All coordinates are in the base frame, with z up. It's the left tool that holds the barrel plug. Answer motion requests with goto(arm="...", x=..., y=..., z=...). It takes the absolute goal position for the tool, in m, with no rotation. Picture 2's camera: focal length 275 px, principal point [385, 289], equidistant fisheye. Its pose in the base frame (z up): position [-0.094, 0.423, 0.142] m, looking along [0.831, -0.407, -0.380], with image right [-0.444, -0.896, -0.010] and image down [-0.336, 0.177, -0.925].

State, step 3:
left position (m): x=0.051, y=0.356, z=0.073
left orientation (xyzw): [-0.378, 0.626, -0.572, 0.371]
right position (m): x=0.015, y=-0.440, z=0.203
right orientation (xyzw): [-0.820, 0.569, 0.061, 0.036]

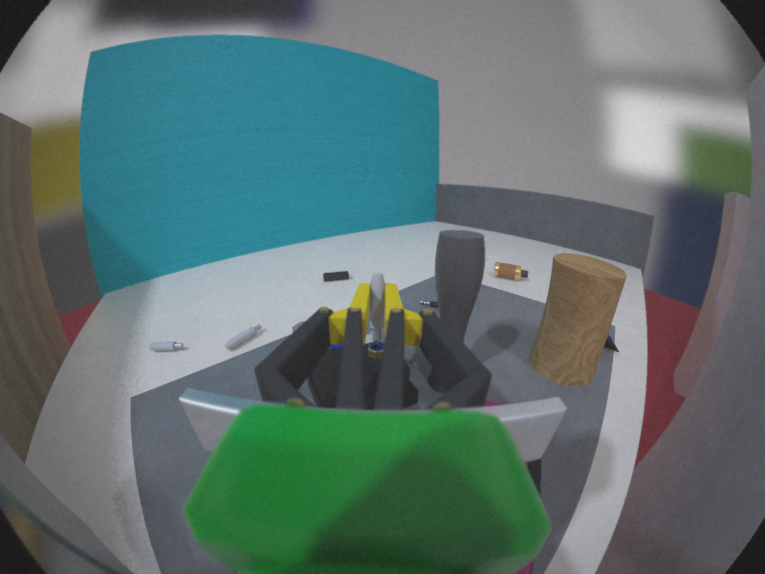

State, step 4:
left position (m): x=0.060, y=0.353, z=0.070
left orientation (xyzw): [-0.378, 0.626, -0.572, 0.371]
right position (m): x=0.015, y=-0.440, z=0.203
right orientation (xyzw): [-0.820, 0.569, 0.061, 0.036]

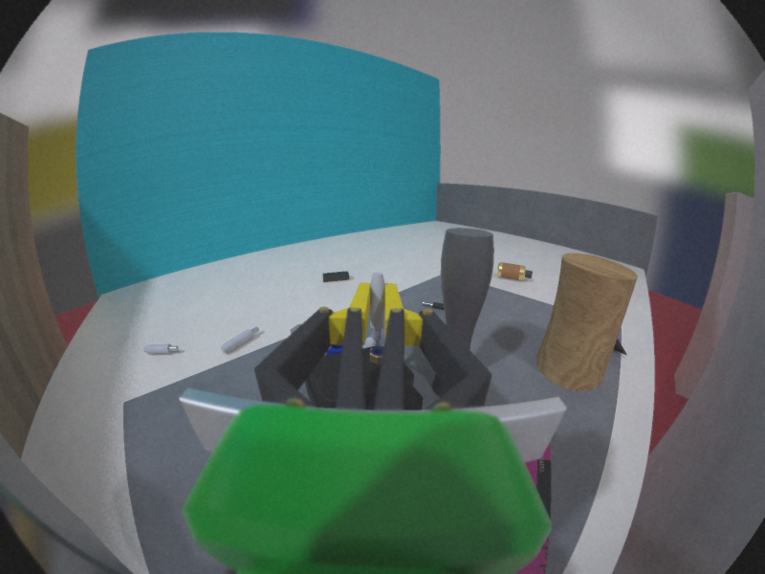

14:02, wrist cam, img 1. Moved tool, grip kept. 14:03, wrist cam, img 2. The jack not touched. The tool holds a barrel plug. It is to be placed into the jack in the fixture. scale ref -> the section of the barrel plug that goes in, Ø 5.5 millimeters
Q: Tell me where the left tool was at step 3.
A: x=0.051, y=0.356, z=0.073

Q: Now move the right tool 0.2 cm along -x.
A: goto(arm="right", x=0.013, y=-0.440, z=0.203)
